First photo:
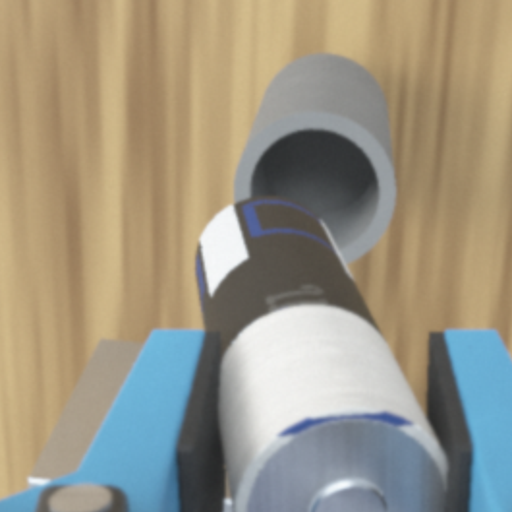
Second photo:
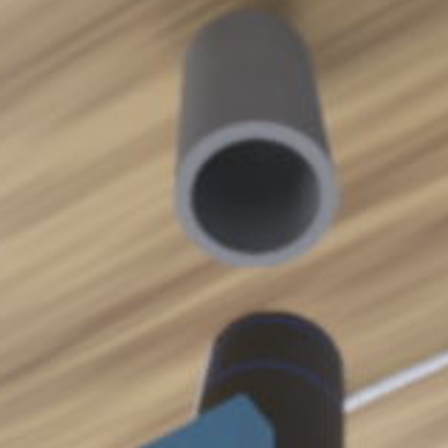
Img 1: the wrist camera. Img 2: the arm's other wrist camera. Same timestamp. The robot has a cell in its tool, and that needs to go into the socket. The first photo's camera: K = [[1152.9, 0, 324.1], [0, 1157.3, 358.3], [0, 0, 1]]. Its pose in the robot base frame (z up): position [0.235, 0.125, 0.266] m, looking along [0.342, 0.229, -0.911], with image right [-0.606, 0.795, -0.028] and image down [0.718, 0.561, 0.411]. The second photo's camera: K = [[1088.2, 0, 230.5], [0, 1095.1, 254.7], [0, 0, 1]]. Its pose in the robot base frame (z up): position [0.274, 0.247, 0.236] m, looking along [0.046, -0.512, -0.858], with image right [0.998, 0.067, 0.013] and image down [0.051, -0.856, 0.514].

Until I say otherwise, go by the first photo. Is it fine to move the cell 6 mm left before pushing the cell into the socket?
No. That move goes the wrong way. Swing the cell's tail end 10 degrees left and 2 degrees away from the camera, pivoting on its tip. Move the cell 6 mm right. Then push it straight in.
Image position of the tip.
[265, 264]
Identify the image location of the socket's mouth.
[314, 193]
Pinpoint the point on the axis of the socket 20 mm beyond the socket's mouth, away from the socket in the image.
[310, 226]
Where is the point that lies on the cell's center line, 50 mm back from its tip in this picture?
[315, 414]
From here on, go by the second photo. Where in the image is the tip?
[274, 372]
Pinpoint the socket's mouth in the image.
[255, 198]
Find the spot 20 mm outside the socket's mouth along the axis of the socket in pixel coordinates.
[259, 254]
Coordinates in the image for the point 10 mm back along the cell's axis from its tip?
[270, 406]
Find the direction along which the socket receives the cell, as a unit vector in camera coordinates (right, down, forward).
[-0.01, -0.51, 0.86]
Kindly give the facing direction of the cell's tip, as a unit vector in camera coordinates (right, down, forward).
[0.09, -0.38, 0.92]
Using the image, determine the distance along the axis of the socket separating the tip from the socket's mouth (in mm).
44 mm
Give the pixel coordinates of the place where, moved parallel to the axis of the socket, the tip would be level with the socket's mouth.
[263, 226]
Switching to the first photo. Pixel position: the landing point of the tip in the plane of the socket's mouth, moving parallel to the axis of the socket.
[283, 182]
